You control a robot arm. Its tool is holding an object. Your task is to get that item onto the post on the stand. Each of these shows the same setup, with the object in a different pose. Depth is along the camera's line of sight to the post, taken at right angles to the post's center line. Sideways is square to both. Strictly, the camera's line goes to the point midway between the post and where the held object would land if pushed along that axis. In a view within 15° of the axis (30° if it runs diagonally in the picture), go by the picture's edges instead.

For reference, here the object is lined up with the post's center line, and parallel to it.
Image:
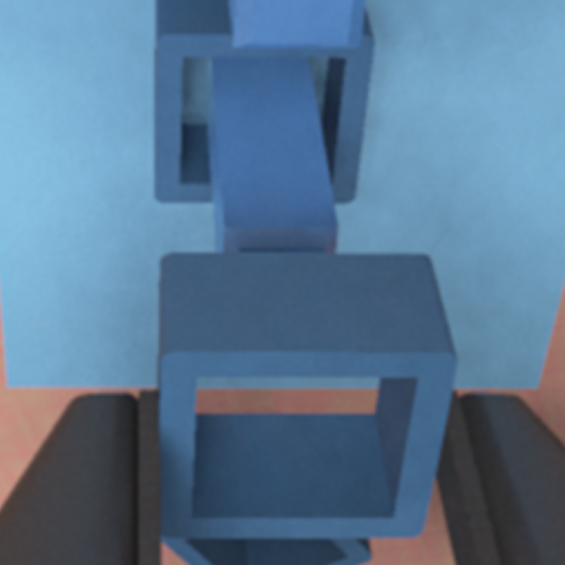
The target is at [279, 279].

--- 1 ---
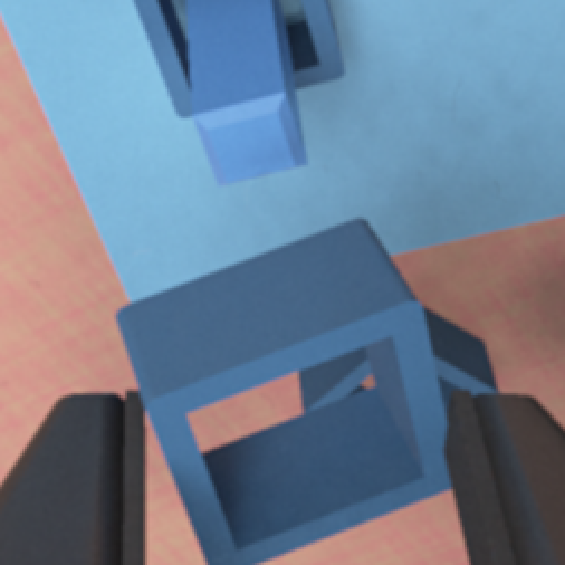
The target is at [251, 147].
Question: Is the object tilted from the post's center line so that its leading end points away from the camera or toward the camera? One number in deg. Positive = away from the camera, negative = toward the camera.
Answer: 3
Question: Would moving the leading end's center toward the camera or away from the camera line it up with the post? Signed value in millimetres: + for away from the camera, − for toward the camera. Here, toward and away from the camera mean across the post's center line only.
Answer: 4.5
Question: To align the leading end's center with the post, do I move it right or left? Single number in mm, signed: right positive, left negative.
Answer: 0.6
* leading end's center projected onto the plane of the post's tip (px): [244, 121]
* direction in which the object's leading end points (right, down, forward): [-0.23, -0.49, 0.84]

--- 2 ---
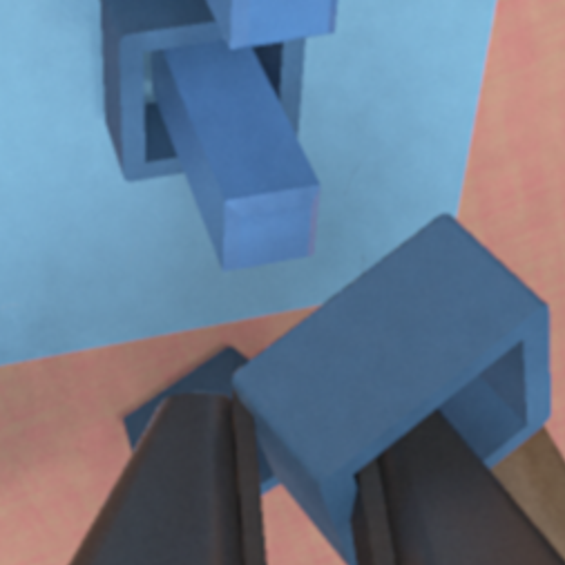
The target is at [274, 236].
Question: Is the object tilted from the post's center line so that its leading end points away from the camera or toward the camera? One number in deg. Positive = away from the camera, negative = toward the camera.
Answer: -11
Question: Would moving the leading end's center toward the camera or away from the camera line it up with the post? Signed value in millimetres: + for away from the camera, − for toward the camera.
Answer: 13.0
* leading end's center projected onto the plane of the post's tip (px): [267, 160]
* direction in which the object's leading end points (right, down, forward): [-0.55, -0.58, 0.61]

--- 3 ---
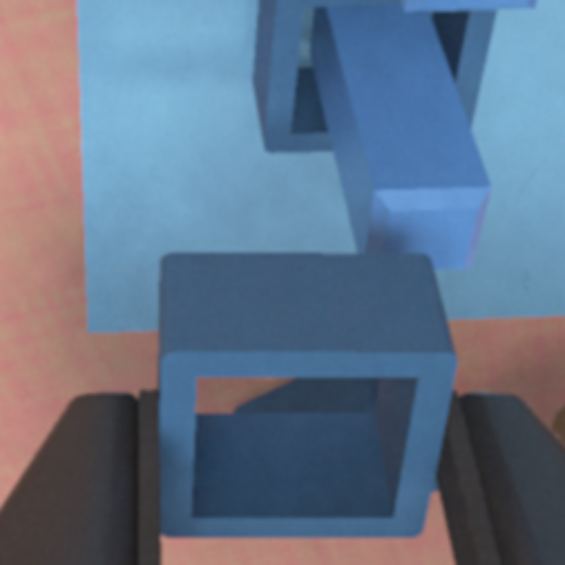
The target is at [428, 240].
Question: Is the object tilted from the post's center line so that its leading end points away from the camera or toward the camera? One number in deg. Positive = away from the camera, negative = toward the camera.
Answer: 5
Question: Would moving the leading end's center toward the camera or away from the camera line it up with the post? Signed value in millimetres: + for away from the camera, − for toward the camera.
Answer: -1.1
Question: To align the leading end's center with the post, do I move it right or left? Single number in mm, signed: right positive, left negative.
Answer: 17.0
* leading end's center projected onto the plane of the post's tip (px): [275, 279]
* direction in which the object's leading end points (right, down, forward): [0.00, -0.58, 0.82]

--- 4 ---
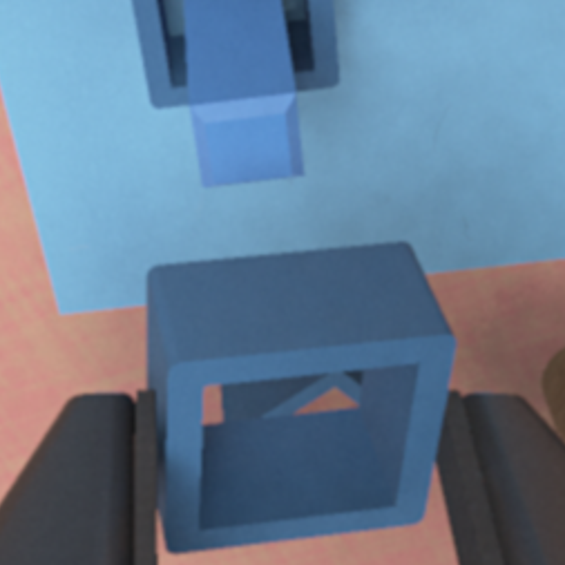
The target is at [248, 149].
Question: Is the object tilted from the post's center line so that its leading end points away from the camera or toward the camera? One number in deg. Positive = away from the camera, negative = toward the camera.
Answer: 0
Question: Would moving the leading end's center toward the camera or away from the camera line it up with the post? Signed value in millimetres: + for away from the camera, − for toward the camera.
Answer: -5.9
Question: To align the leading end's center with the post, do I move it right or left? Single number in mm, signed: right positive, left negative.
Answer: -0.3
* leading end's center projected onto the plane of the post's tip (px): [255, 187]
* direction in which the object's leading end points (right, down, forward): [-0.15, -0.55, 0.82]
